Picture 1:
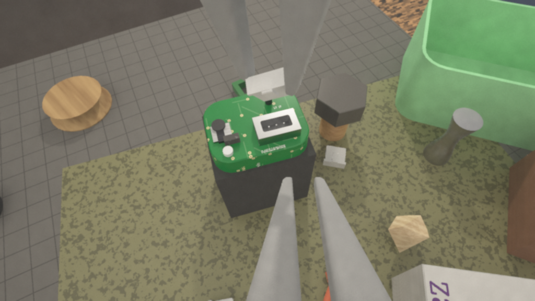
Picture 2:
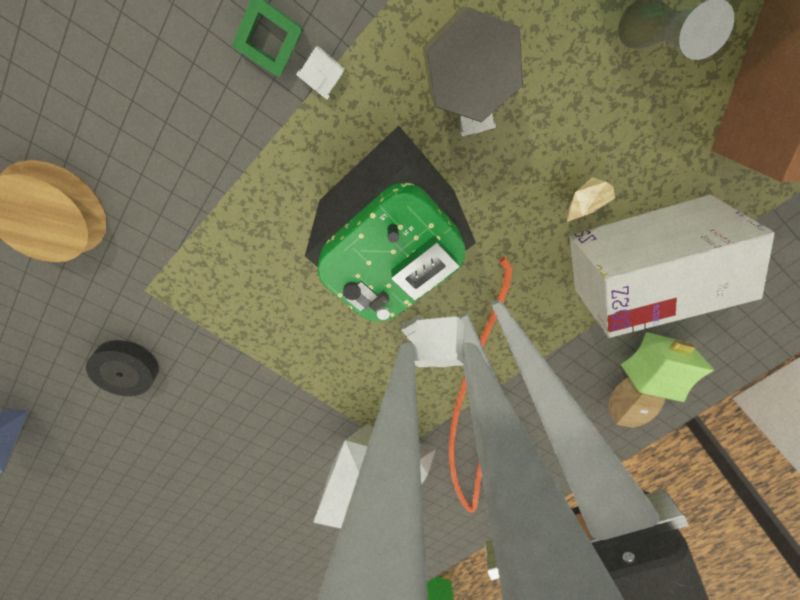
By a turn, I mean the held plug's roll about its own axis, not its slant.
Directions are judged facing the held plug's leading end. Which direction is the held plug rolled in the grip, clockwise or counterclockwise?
Clockwise

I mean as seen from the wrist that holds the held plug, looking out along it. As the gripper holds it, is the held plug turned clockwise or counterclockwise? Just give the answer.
Counterclockwise

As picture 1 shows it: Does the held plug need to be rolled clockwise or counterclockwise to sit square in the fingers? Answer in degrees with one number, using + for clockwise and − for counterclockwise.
+30

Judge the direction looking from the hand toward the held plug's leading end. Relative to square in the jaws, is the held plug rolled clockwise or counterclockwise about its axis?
Counterclockwise
